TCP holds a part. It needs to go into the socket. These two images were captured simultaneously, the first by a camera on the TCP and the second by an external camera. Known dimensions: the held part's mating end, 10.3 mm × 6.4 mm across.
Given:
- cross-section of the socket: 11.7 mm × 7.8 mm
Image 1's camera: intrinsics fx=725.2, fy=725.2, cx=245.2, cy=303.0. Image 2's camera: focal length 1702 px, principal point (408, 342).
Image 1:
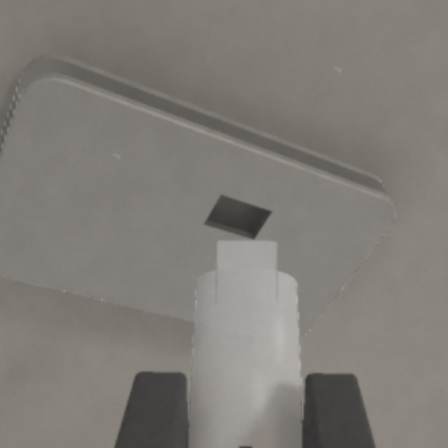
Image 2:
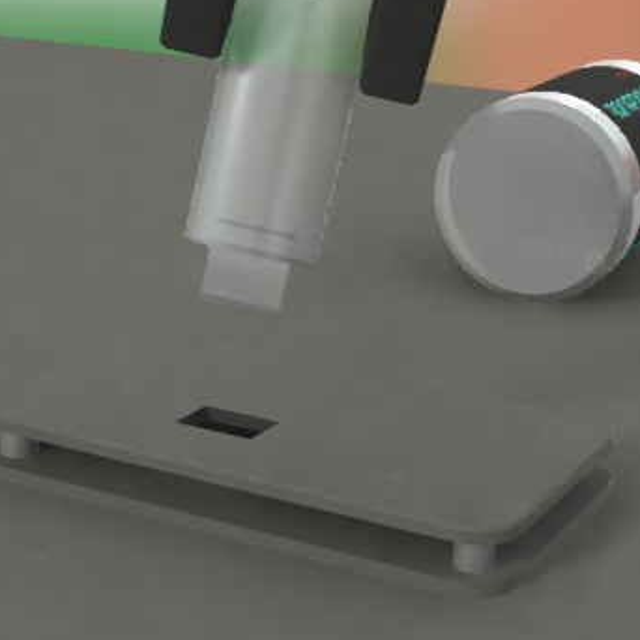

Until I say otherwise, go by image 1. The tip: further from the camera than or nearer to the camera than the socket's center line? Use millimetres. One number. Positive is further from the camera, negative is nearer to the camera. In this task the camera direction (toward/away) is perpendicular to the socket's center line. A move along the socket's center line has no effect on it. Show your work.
Image 1: tip at (246, 252), socket at (238, 217)
Image 2: tip at (239, 304), socket at (227, 422)
Let g be the gap along the axis, d the offset away from image 1's camera, and s the offset to the right in image 1
s ≈ -0.1 mm
In image 1 it looks 6.2 mm out along the axis: 0.63 g + 0.77 d = 6.2
In image 2 it looks 14.8 mm out along the axis: 0.94 g + 0.34 d - 0.05 s = 14.8
Solving: g = 18.2 mm, d = -6.9 mm
Final answer: -6.9
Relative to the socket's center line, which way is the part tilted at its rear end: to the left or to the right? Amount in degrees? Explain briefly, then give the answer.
Tip at (246, 252)
30 mm back along its center line: (245, 403)
If it were straight, that would be at (282, 385)
The difference has a component of 41.2 px to the left
At about 6.74 px/mm, that's 41.2 / 6.74 = 6.1 mm
Its rear end leans asin(6.1 / 30) = 12° that way, so its tip points to the right
Final answer: 12° left
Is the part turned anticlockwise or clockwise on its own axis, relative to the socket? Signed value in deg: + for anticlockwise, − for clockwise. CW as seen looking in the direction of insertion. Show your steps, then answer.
Across its tip, its midline runs from (219, 251) to (274, 252)
Matched to the socket, that would run from (222, 243) to (270, 261)
So it's rolled about 28° anticlockwise
Final answer: +28
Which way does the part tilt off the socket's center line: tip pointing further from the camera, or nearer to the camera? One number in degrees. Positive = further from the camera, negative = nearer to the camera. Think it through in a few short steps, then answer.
If it were straight, the part would be seen about 42° from end-on
It's seen about 49° from end-on
Its rear end leans 49 - 42 = 7° further from the camera, so its tip points nearer to the camera
Final answer: -7
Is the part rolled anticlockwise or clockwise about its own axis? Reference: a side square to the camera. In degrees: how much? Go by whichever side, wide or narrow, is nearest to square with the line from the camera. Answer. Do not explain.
0°
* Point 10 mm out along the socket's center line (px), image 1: (246, 250)
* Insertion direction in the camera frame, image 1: [-0.17, -0.70, 0.70]
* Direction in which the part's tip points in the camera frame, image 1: [0.01, -0.80, 0.60]
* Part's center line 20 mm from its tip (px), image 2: (273, 149)
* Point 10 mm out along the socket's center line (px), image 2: (229, 350)
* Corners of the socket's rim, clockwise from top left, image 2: (174, 422), (205, 405), (280, 422), (250, 439)
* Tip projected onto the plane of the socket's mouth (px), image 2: (235, 441)
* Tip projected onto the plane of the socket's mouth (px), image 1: (230, 190)
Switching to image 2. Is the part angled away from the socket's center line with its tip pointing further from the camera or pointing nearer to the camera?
Nearer
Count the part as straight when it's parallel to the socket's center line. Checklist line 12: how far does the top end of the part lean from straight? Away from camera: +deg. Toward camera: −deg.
8°
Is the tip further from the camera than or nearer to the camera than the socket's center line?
Nearer
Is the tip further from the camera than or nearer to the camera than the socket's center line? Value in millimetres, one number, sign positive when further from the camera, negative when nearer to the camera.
-7.0
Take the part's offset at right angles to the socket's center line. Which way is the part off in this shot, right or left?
It's off to the right.
